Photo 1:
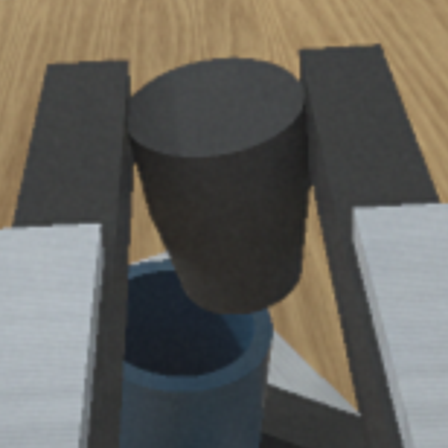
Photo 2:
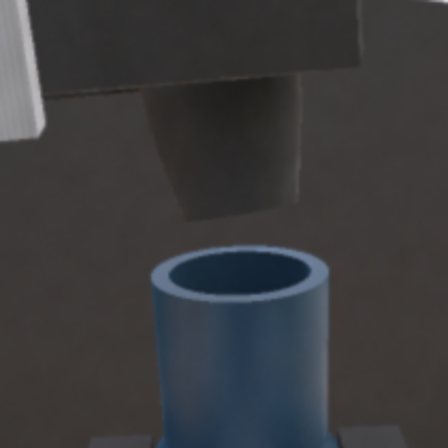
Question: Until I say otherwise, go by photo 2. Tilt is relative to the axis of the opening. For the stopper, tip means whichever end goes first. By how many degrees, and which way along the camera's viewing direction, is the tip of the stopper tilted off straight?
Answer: 11° toward the camera
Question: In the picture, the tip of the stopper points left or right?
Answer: right
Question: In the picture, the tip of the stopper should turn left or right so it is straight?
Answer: left
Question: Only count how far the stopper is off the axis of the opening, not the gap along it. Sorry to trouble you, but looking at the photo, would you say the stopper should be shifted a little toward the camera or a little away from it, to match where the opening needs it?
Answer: away
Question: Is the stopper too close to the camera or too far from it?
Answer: Too close
